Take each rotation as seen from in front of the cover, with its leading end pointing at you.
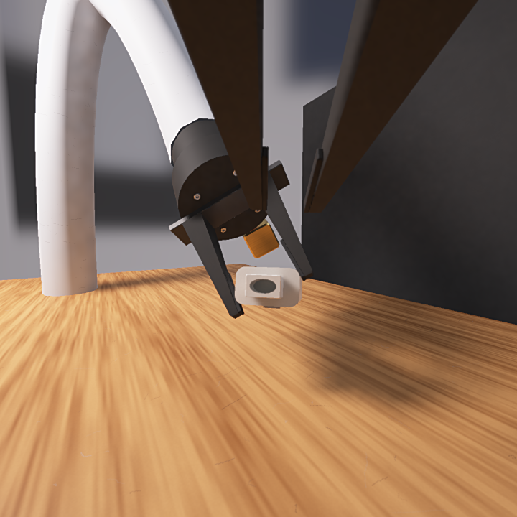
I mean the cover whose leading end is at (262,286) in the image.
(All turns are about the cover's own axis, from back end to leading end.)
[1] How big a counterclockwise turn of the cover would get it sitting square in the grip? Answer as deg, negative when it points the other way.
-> +31
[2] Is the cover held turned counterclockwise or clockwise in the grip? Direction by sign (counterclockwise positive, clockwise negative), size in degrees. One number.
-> -31
